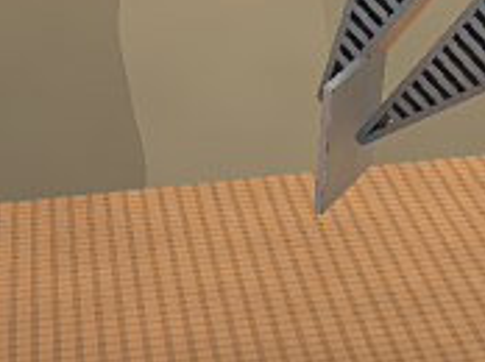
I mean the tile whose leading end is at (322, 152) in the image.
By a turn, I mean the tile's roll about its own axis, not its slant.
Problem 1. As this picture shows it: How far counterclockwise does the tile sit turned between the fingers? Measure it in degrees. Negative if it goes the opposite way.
28.6

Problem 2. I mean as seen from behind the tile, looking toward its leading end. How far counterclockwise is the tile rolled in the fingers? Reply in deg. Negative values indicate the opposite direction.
-28.6

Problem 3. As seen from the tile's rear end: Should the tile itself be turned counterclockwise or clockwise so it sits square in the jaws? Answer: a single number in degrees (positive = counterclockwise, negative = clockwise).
28.6

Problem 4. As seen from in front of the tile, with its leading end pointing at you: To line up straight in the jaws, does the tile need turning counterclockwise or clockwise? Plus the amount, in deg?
Clockwise, 28.6 degrees
